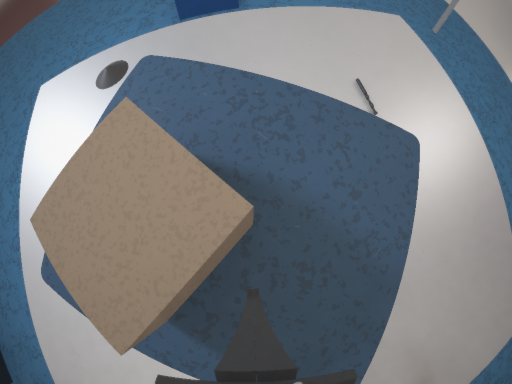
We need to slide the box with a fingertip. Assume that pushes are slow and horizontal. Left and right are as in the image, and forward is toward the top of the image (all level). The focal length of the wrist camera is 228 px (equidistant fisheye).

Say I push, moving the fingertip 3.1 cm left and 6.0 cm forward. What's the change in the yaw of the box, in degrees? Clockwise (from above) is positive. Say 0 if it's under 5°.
-14
